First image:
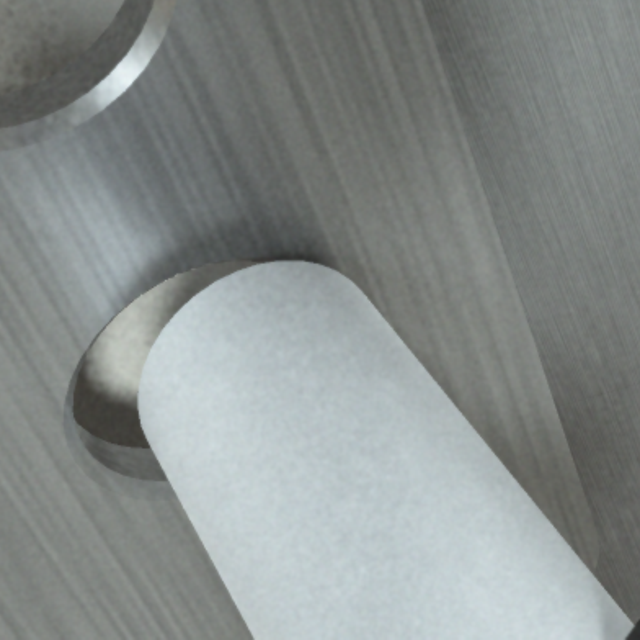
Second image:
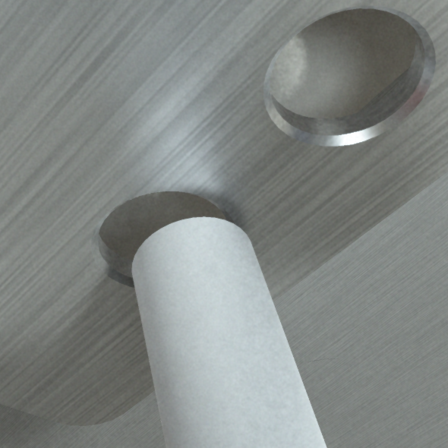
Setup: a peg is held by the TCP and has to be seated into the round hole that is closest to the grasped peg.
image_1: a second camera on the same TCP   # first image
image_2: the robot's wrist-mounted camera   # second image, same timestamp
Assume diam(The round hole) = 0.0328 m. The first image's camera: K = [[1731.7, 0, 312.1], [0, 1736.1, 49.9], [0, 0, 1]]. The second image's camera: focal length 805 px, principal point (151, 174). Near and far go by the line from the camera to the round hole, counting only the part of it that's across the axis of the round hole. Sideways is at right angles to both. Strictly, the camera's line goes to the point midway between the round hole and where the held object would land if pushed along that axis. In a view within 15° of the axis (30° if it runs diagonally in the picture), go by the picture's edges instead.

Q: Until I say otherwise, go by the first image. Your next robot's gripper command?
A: Swing the peg's tail end 5.9° away from the viewer, pivoting on its tip. Shift the peg 6 mm to the left and 3 mm away from the viewer. Then guide it straight in.
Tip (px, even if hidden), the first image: (255, 364)
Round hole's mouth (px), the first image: (210, 383)
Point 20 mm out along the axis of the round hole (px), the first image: (276, 499)
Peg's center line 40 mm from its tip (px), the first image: (406, 590)
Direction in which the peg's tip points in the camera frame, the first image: [-0.39, -0.40, 0.83]
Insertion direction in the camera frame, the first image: [-0.41, -0.49, 0.77]
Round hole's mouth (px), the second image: (164, 243)
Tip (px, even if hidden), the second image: (191, 257)
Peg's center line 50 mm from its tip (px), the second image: (241, 435)
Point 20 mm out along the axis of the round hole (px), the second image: (172, 308)
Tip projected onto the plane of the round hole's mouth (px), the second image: (189, 245)
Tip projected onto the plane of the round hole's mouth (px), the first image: (242, 343)
